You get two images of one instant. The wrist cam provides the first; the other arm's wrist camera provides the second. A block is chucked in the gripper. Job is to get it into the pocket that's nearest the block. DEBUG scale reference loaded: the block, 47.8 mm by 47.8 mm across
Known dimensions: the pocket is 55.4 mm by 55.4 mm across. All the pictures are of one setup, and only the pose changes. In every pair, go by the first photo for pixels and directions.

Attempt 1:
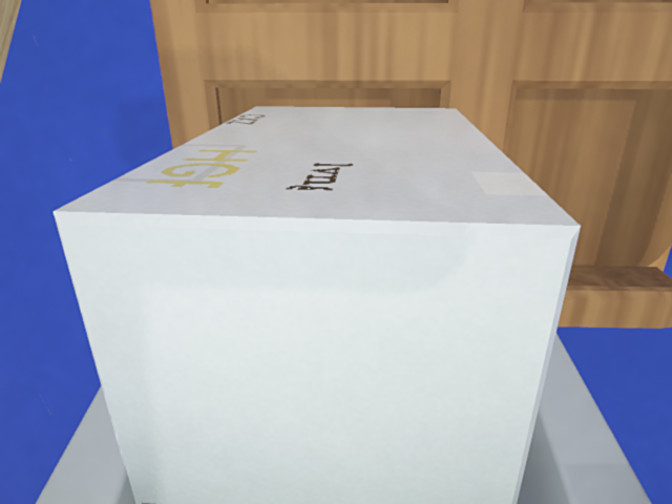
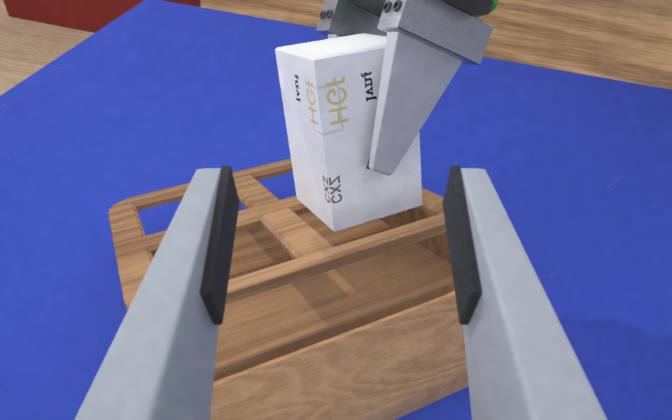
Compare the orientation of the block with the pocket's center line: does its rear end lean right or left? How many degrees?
left, 2.8 degrees
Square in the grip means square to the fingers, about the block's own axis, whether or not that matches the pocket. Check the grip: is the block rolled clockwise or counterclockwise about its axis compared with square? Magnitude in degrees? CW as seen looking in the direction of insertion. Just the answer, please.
0.0 degrees
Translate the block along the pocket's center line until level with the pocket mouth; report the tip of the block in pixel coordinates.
(353, 199)
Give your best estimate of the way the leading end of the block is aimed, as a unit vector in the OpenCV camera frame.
[0.08, -0.42, 0.90]

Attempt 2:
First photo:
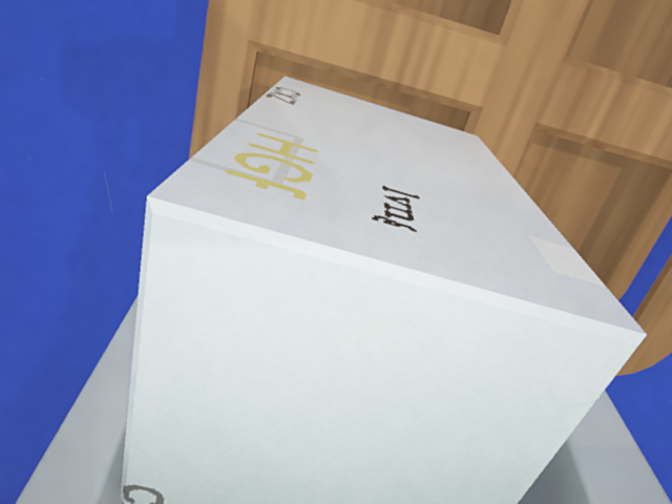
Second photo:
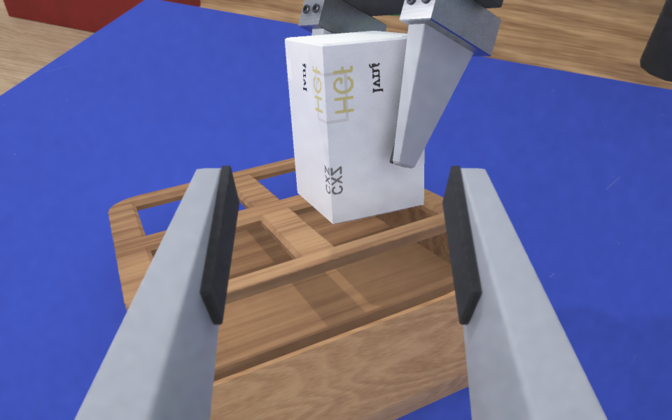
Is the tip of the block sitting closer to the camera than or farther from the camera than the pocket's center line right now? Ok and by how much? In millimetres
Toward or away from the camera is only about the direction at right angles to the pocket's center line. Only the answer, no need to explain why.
farther, 0.9 mm
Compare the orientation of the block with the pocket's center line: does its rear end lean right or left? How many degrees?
left, 2.5 degrees
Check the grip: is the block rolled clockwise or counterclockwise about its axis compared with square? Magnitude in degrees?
clockwise, 16.2 degrees
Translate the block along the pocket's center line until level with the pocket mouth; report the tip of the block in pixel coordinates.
(353, 191)
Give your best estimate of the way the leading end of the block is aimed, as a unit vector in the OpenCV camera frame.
[0.04, -0.47, 0.88]

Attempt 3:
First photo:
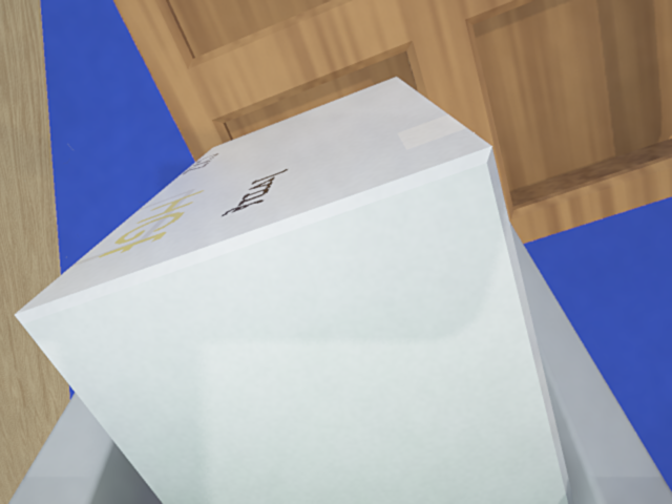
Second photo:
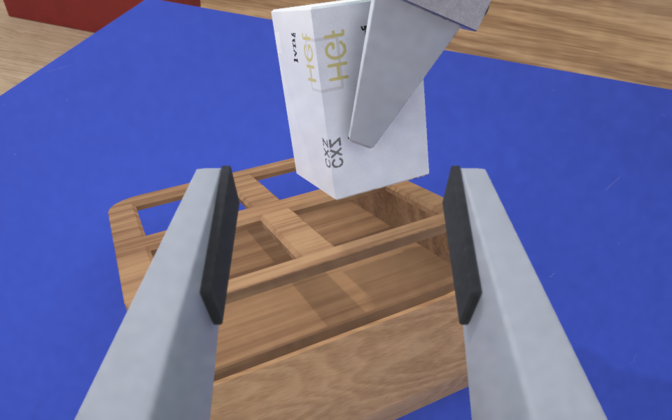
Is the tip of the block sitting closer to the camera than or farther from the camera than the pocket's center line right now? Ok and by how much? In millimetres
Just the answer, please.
farther, 0.2 mm
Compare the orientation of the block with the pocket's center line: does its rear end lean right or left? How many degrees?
0.0 degrees
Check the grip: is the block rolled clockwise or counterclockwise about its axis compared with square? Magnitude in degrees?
counterclockwise, 20.2 degrees
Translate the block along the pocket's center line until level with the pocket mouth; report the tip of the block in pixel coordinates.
(337, 180)
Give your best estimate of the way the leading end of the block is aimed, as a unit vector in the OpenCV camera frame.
[0.00, -0.43, 0.90]

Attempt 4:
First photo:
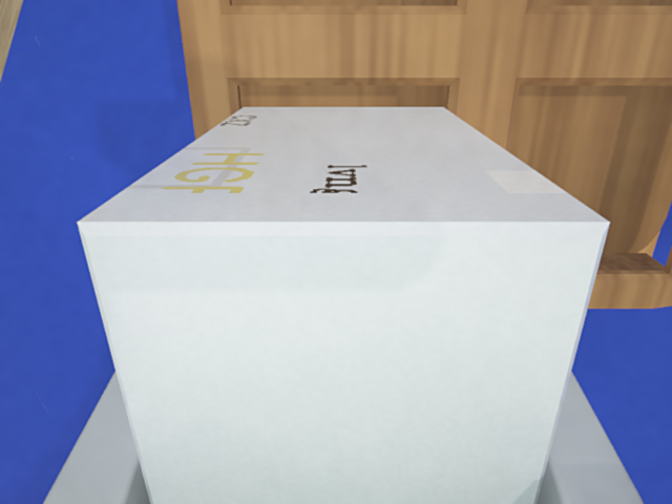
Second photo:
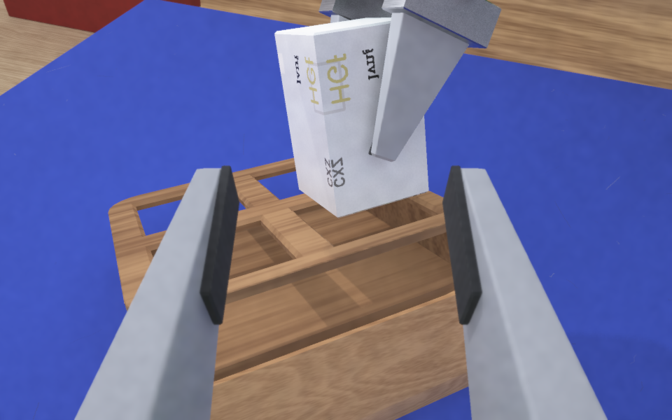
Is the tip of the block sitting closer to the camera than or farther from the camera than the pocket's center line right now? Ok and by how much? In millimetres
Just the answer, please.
0.0 mm
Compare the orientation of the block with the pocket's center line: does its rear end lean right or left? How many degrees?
0.0 degrees
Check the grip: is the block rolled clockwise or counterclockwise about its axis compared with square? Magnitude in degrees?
0.0 degrees
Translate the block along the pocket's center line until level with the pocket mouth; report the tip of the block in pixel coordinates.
(343, 190)
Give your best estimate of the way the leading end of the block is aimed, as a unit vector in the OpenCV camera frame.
[0.00, -0.43, 0.90]

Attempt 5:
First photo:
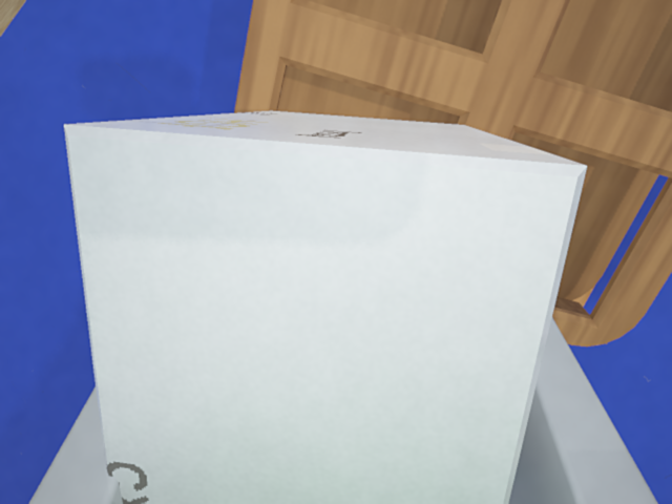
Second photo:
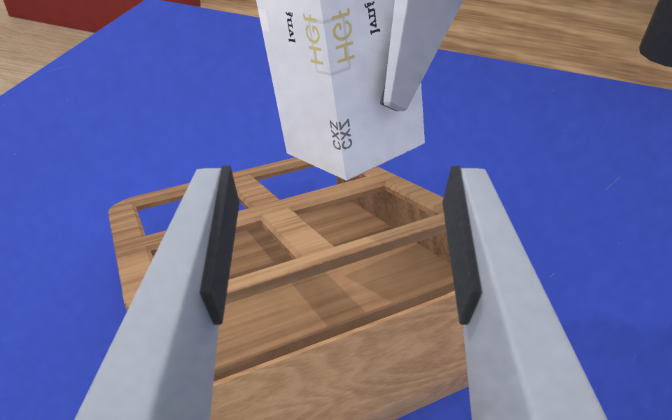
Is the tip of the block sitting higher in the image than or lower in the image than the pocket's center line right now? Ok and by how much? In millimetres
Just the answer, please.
lower, 1.0 mm
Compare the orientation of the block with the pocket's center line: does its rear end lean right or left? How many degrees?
left, 5.1 degrees
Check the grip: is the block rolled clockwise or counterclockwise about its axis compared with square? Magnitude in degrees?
clockwise, 3.8 degrees
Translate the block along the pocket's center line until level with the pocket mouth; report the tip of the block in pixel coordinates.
(357, 181)
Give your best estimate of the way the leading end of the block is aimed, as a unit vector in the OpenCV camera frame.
[0.11, -0.31, 0.94]

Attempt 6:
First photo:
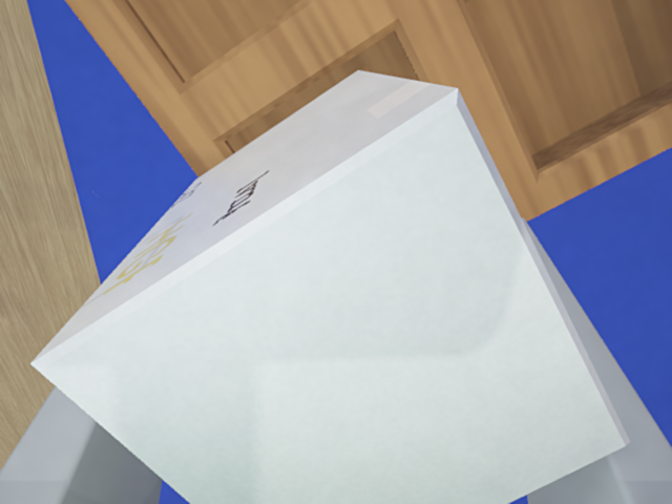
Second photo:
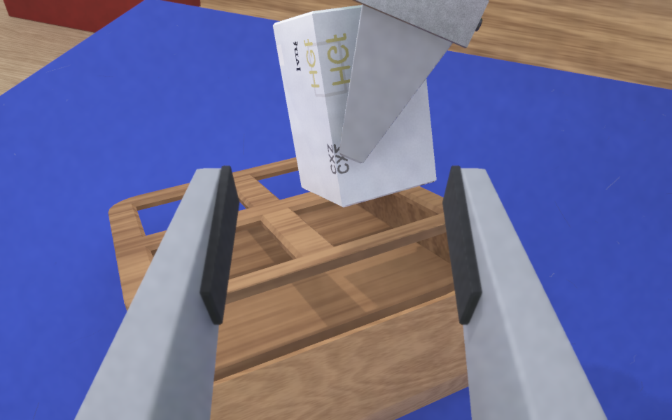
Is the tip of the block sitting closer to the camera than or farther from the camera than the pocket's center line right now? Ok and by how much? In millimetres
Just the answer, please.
farther, 3.6 mm
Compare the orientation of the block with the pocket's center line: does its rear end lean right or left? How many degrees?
right, 4.5 degrees
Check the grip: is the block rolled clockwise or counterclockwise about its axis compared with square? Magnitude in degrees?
counterclockwise, 32.0 degrees
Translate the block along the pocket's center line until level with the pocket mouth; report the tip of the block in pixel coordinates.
(329, 187)
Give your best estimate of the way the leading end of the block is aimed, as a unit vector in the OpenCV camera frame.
[-0.08, -0.39, 0.92]
